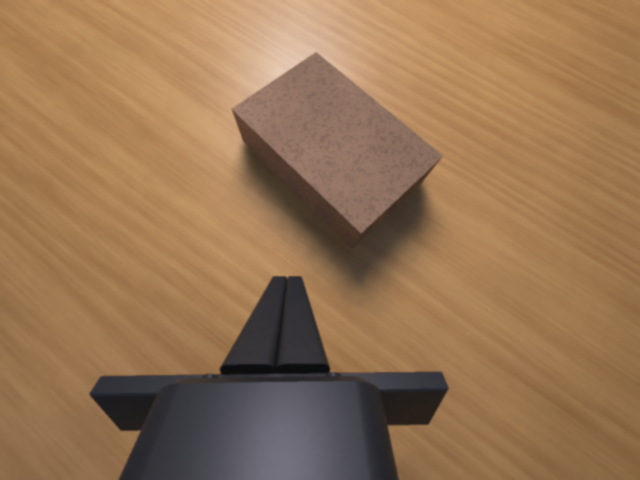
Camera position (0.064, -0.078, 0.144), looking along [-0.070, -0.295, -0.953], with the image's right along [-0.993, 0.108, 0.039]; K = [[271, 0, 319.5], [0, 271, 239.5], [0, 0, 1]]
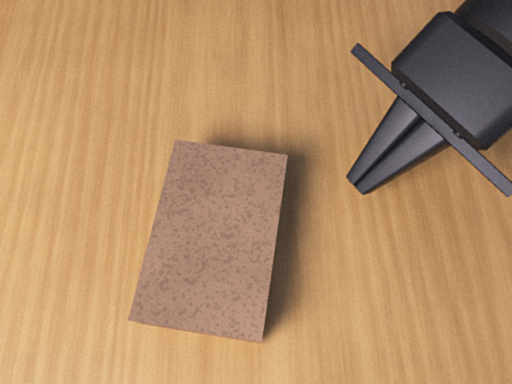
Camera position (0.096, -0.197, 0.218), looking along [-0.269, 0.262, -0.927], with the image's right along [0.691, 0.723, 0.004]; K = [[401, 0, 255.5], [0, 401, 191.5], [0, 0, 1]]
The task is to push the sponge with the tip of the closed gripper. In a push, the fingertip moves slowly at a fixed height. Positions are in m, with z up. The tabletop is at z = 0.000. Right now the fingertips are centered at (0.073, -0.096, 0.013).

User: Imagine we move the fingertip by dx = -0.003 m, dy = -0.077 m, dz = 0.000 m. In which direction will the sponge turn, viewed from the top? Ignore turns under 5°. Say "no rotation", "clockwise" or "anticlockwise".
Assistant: clockwise
